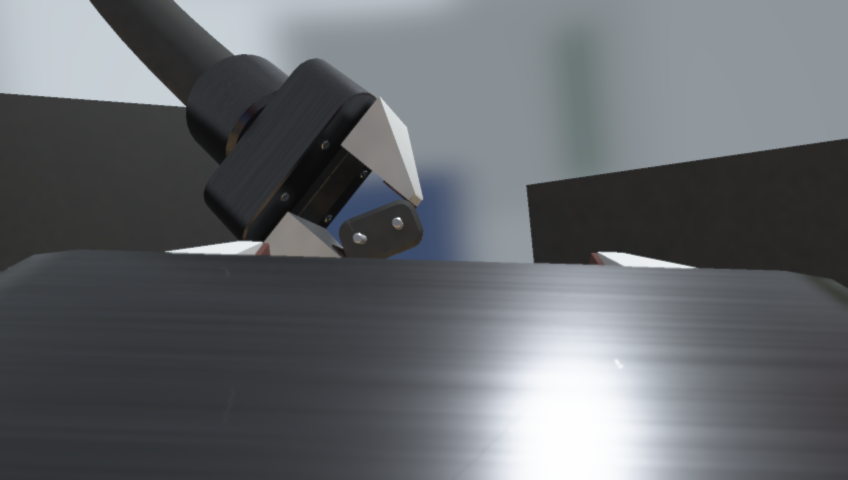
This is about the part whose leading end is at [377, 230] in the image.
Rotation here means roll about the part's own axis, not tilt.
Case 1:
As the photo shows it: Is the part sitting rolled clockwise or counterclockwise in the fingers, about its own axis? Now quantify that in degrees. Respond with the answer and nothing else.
clockwise, 29 deg
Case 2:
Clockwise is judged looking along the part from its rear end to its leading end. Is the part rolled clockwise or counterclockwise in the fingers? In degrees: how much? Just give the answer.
counterclockwise, 29 deg
